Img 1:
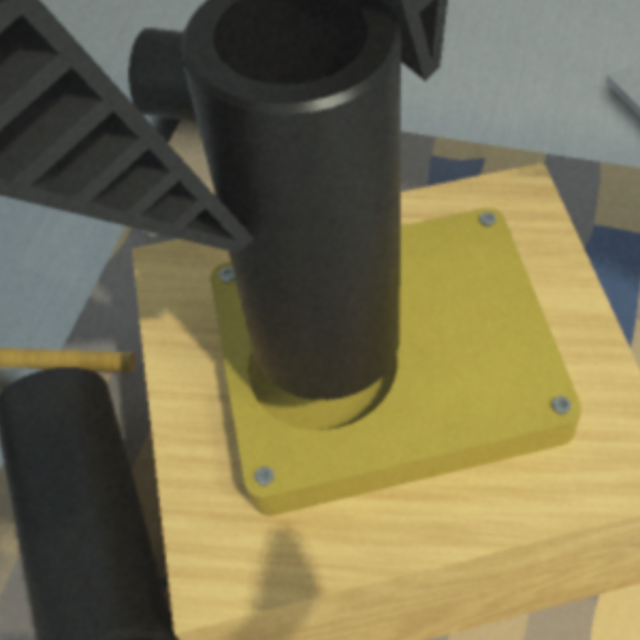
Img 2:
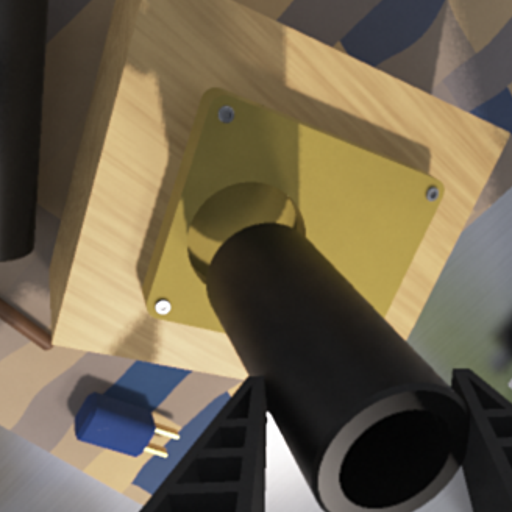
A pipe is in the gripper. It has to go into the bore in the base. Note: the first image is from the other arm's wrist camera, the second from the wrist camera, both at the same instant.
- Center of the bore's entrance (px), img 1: (322, 363)
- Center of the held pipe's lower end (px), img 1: (326, 335)
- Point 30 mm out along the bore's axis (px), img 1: (311, 303)
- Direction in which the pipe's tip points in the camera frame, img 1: [0.01, 0.57, 0.82]
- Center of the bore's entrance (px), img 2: (248, 242)
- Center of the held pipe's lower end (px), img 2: (264, 279)
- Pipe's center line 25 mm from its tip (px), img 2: (289, 313)
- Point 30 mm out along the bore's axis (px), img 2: (271, 277)
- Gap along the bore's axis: 21 mm
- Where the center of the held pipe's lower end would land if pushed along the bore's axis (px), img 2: (248, 256)
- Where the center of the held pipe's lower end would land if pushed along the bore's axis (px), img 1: (332, 375)
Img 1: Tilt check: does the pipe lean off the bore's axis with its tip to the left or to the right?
Left
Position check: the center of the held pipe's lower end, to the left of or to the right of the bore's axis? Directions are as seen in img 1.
Right
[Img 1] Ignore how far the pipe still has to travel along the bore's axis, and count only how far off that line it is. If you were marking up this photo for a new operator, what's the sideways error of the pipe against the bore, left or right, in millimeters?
Right, 2 mm
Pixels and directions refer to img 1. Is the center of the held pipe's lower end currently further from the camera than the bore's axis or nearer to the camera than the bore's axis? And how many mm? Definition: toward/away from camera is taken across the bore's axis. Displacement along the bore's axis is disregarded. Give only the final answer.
5 mm nearer
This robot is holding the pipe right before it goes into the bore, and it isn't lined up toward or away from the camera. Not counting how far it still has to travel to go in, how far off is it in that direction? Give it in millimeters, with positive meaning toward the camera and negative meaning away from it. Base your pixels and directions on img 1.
+5 mm
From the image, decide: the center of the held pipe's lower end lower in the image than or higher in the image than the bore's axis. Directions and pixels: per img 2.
Lower
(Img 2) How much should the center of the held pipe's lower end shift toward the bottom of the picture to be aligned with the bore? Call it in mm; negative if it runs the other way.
-5
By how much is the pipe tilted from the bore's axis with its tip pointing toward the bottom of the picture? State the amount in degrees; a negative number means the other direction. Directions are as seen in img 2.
0
